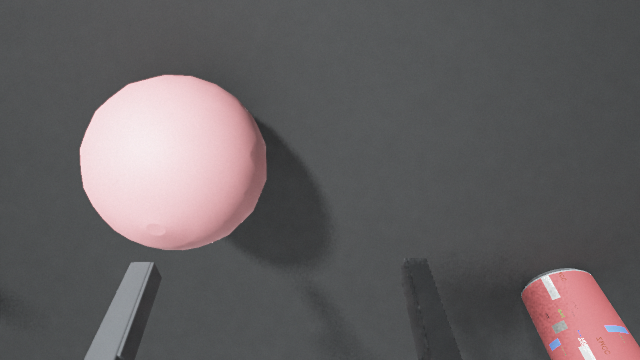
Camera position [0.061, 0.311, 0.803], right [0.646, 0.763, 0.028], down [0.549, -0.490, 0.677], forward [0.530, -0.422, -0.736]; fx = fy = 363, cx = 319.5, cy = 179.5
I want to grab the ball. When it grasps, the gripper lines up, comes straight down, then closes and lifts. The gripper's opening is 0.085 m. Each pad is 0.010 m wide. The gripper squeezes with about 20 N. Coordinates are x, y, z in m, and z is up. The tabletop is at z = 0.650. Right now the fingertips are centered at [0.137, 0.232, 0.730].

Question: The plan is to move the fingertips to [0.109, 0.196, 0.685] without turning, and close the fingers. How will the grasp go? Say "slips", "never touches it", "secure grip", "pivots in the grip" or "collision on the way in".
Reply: secure grip

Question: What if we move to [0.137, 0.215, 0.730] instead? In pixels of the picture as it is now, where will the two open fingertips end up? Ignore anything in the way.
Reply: [132, 287] and [363, 283]

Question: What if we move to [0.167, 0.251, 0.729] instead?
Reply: [261, 282] and [485, 278]

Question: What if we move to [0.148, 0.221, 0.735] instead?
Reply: [166, 304] and [395, 300]

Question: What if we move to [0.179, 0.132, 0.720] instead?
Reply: [127, 356] and [282, 352]
